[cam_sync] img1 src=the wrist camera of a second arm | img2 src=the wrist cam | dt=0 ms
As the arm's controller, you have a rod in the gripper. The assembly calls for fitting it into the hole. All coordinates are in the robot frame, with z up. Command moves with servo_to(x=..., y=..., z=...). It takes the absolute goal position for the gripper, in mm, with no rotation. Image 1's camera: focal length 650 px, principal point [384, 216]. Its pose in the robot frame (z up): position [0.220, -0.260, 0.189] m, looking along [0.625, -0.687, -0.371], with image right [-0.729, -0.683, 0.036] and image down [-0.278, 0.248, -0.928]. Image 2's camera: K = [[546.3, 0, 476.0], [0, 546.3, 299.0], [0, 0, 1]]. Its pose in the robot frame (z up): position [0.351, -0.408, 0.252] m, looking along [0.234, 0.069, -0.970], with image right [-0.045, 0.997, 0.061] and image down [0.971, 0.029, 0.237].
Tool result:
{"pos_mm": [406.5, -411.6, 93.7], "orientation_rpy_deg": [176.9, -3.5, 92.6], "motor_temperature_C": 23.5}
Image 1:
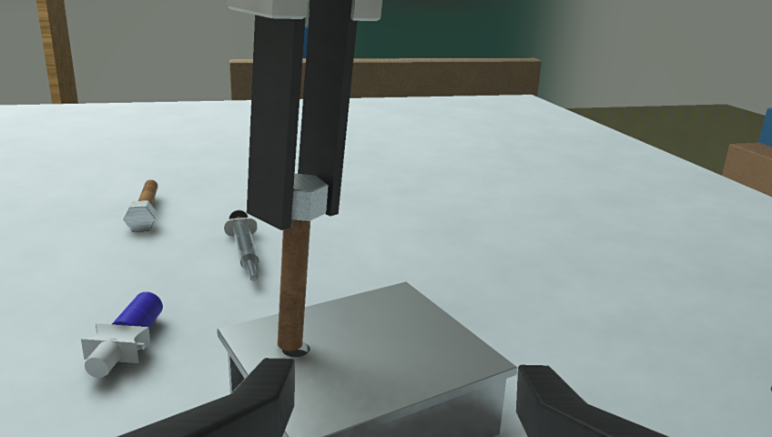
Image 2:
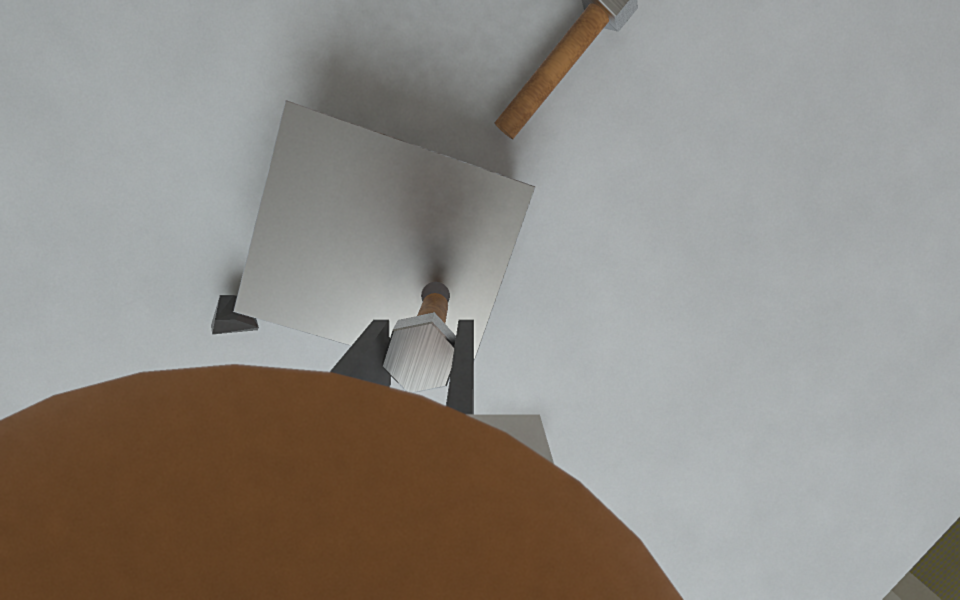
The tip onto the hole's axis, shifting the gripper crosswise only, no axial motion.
servo_to(x=402.4, y=-411.5, z=93.7)
